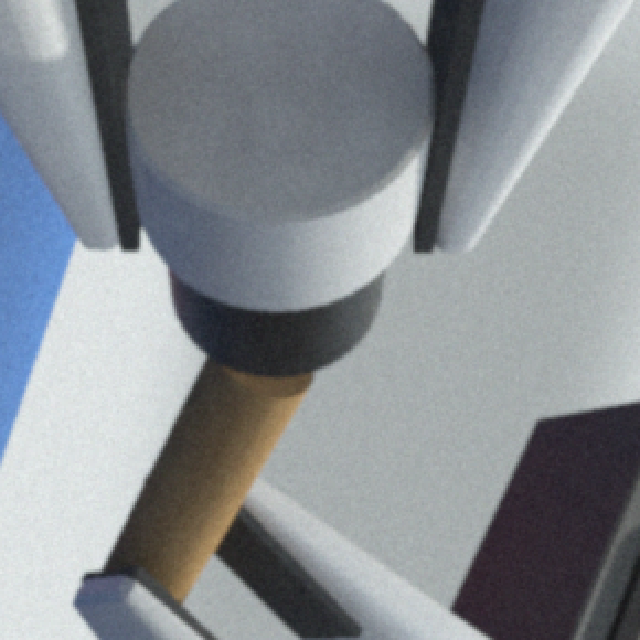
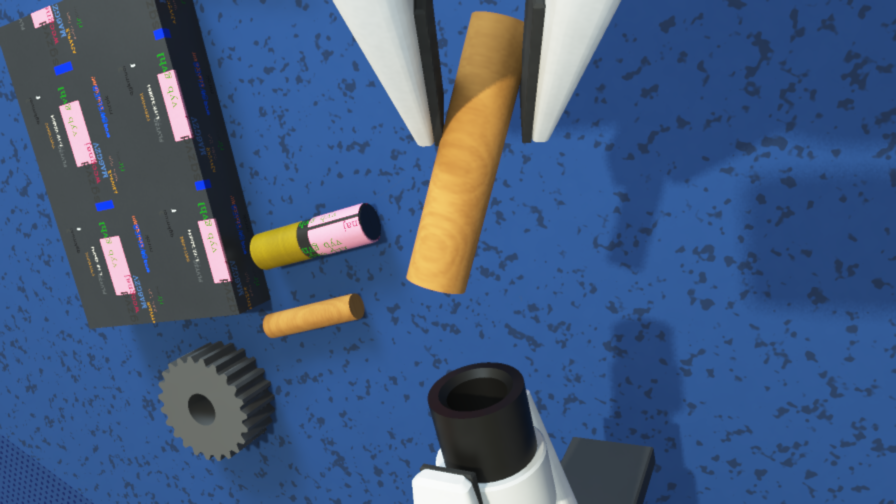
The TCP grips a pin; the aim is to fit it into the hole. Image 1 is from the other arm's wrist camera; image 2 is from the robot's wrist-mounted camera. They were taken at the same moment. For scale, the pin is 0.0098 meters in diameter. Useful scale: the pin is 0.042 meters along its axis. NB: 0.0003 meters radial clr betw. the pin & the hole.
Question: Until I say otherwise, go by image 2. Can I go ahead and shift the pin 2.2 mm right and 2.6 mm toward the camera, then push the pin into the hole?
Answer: Not yet. Swing the pin's tail end 28° left and 8° toward the camera, pivoting on its tip. Then make that move, and push it straight in.
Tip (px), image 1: [265, 358]
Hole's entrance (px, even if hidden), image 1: [275, 283]
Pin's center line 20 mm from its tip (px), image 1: [193, 491]
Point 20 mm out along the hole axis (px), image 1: [274, 395]
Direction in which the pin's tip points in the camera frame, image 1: [0.34, -0.63, -0.70]
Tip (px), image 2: [435, 284]
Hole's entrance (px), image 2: [475, 388]
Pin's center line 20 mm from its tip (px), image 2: [466, 163]
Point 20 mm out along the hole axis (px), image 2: [449, 280]
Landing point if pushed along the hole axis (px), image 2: [460, 383]
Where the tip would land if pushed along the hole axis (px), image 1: [264, 247]

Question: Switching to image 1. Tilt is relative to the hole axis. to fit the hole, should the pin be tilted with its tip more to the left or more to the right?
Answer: left

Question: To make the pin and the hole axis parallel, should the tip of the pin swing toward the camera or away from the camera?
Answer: Toward

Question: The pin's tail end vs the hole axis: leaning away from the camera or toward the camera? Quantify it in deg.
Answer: Toward, 20°
